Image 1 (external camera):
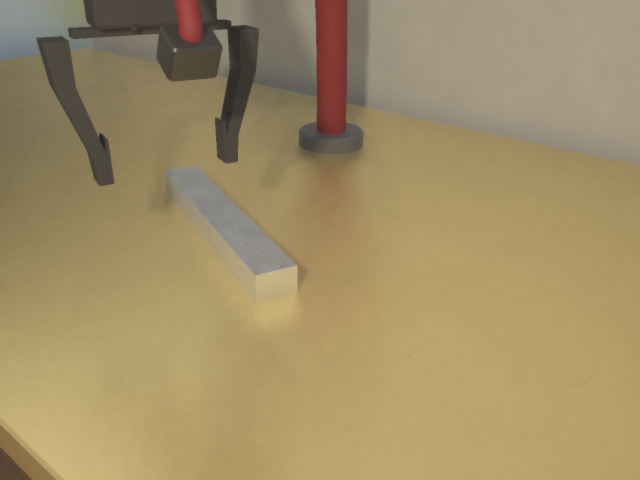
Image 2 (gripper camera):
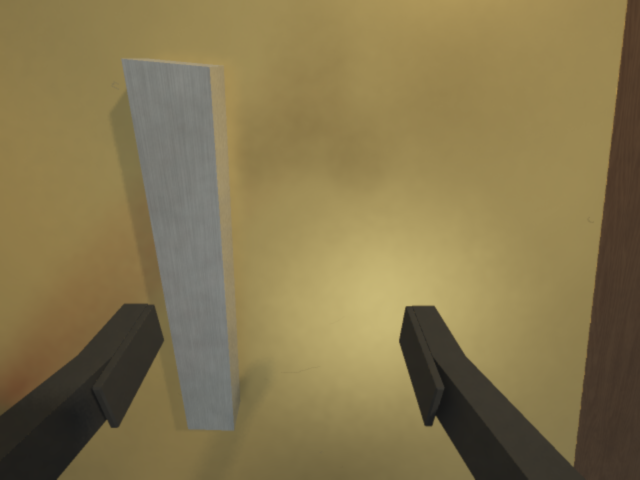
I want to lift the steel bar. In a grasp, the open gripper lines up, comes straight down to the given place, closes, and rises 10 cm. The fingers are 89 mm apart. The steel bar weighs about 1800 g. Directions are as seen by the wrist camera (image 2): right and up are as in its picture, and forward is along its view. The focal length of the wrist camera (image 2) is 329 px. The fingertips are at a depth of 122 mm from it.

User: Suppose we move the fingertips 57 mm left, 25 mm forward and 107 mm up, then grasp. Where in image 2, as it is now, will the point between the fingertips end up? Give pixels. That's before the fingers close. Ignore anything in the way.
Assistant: [161, 69]

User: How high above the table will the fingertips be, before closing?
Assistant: 15 mm

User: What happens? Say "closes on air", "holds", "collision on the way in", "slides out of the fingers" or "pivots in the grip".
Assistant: pivots in the grip

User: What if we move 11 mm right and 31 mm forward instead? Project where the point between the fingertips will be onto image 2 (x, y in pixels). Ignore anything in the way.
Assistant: [314, 306]

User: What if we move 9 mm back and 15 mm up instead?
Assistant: [279, 285]

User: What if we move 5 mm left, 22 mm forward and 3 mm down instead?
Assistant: [276, 316]

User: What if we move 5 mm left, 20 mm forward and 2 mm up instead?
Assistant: [274, 307]
